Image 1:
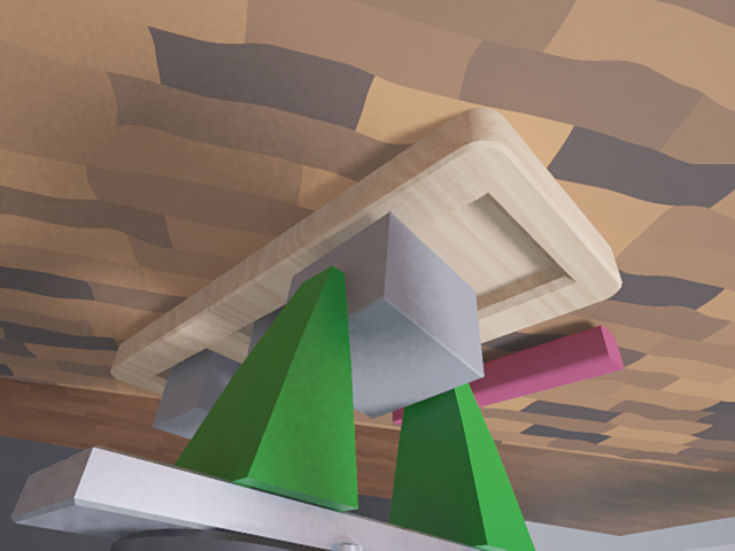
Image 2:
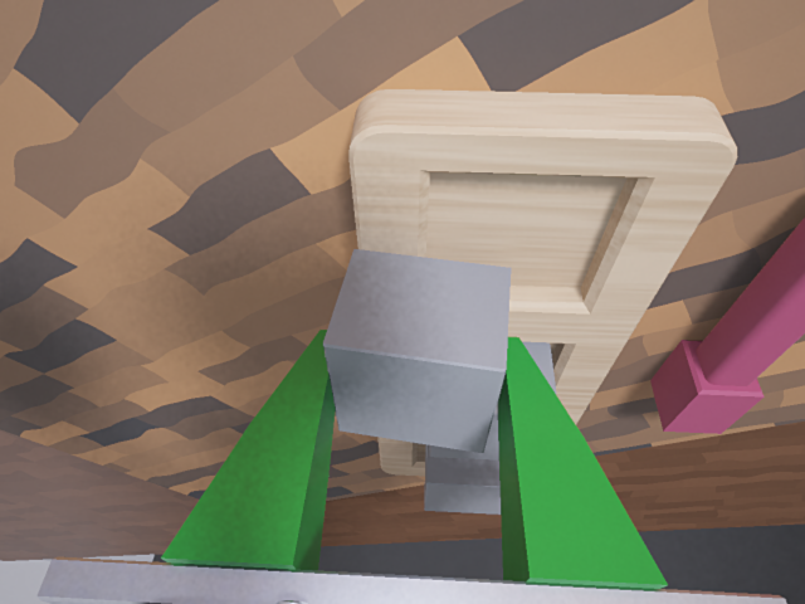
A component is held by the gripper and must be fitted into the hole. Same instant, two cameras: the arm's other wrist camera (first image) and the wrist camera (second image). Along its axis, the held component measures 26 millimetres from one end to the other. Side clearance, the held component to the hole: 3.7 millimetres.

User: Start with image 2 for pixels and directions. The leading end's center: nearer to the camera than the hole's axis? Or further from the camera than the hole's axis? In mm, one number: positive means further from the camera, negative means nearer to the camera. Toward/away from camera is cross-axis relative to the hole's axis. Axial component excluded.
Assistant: 9
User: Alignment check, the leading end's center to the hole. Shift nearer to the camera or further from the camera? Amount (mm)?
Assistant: nearer, 9 mm
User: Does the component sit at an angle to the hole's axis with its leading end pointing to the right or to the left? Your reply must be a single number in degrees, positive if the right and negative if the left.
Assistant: 6
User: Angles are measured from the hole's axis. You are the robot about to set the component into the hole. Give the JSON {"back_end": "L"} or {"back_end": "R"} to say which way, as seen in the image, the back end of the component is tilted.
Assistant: {"back_end": "L"}
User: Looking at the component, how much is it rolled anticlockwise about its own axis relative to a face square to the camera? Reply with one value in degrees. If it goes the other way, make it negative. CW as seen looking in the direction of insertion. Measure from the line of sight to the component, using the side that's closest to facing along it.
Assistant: 4
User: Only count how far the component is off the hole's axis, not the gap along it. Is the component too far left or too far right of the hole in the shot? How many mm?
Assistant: Left, 21 mm
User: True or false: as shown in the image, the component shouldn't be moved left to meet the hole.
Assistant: True
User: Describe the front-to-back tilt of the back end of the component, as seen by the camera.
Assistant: Leaning toward the camera
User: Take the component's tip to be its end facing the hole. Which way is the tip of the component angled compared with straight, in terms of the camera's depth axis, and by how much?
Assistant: Away from the camera, 5°
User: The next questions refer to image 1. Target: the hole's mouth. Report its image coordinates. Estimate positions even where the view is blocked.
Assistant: (462, 275)
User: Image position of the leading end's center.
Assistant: (383, 282)
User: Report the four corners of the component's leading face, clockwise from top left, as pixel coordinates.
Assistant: (295, 275), (390, 212), (472, 290), (378, 336)
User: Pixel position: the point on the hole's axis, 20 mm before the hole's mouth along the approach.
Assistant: (467, 339)
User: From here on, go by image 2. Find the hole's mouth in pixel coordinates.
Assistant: (517, 252)
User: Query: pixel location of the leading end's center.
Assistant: (428, 307)
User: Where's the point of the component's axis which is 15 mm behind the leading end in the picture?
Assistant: (419, 360)
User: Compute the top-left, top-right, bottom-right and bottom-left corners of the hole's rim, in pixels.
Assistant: (429, 179), (640, 185), (584, 309), (423, 303)
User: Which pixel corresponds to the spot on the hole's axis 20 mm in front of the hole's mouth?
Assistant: (524, 326)
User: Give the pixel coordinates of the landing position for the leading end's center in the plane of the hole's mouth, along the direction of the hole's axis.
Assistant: (429, 281)
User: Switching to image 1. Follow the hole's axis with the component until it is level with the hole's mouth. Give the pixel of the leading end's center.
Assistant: (384, 258)
